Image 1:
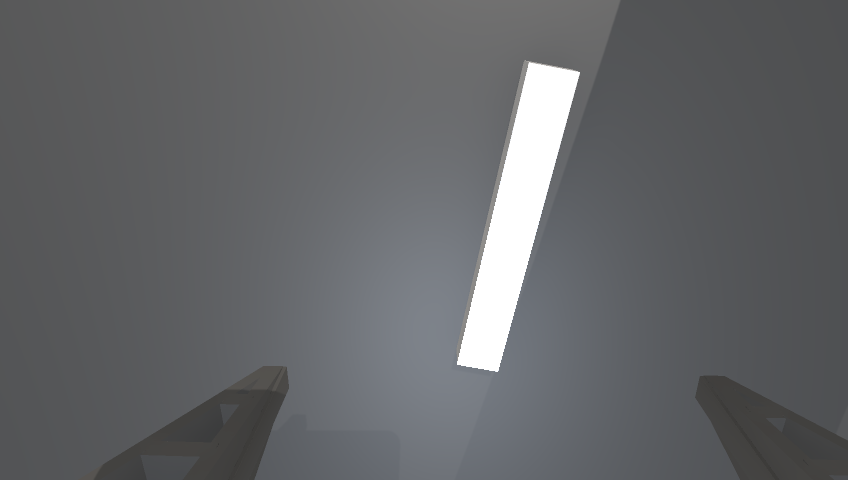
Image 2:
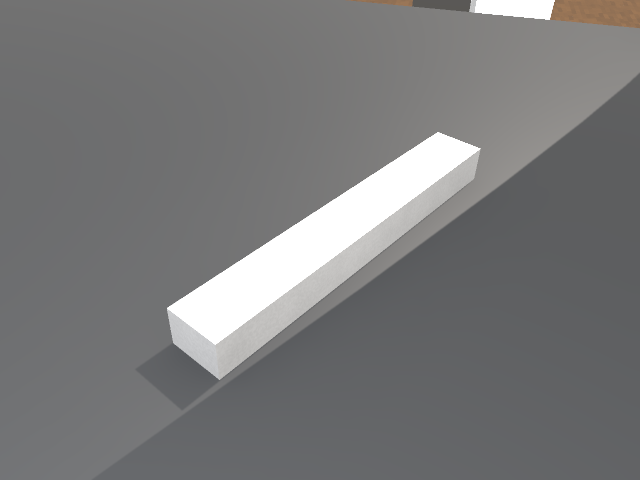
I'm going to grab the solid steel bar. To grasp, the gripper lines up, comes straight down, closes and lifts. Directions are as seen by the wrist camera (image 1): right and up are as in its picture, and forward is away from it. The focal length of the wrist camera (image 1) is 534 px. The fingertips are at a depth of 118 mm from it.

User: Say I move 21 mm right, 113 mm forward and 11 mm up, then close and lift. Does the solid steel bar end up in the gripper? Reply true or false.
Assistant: true

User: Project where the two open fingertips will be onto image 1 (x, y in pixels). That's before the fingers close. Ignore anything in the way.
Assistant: (402, 285) and (611, 288)
